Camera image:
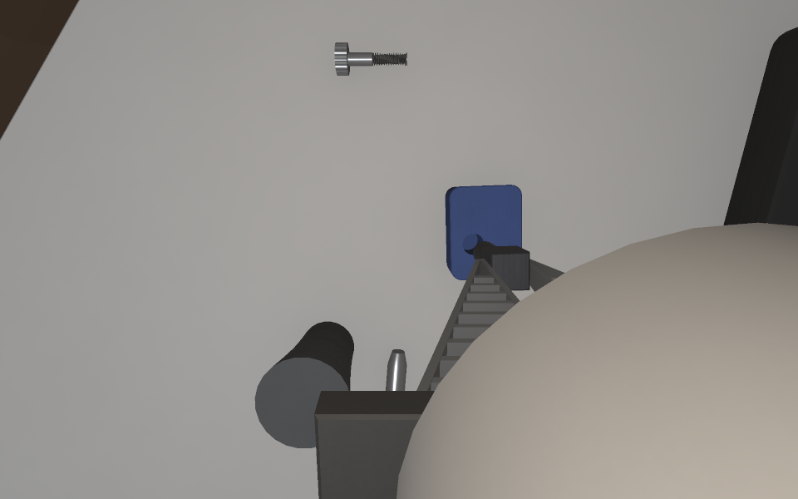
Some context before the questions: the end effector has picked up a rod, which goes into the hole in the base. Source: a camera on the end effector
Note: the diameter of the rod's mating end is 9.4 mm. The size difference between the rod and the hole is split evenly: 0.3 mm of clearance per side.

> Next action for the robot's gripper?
It's lined up and straight, so guide it straight in.
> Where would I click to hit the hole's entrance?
x=473, y=244
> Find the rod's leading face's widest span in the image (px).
24
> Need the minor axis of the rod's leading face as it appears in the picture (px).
23
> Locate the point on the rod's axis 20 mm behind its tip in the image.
x=495, y=260
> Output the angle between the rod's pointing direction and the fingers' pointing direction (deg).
7
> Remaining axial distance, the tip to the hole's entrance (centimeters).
Hard to tell from nearly end-on: roughly 1.70 to 3.90 cm. A look from the side would help.
